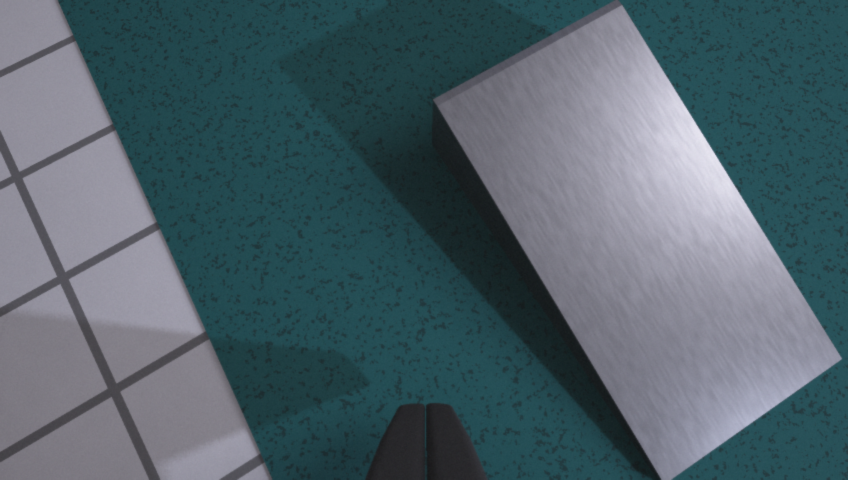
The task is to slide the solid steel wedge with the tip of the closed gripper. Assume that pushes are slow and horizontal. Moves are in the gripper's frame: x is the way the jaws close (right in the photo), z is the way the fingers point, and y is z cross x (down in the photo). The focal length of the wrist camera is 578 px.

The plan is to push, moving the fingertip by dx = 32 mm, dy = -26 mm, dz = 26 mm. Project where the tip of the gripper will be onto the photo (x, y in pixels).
(559, 245)

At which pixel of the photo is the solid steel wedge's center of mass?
(600, 194)

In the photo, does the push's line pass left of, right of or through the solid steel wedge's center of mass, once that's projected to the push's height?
Through it

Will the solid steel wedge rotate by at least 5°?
No
